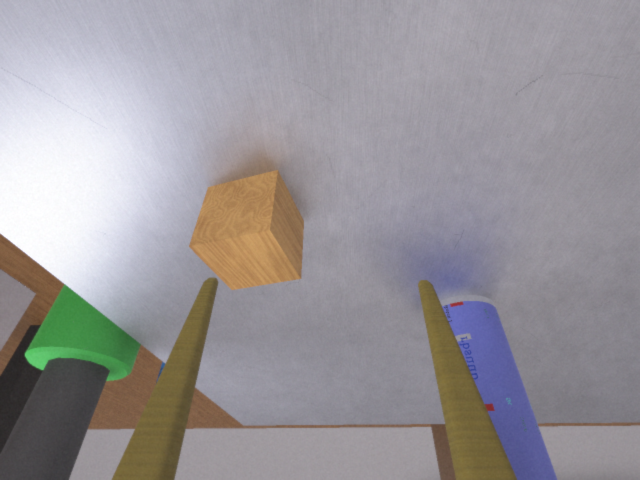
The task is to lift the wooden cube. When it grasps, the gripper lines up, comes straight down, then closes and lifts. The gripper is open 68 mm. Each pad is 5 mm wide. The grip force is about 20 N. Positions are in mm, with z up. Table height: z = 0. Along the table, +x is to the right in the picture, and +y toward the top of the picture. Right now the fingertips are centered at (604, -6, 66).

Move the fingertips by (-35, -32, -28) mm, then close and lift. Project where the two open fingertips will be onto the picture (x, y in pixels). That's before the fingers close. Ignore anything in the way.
(170, 265) and (316, 267)

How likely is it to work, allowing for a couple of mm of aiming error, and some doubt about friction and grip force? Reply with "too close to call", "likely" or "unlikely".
too close to call

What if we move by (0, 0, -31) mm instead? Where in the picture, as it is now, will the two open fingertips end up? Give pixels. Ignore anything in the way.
(232, 213) and (403, 216)

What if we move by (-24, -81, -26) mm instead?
(218, 316) and (337, 318)
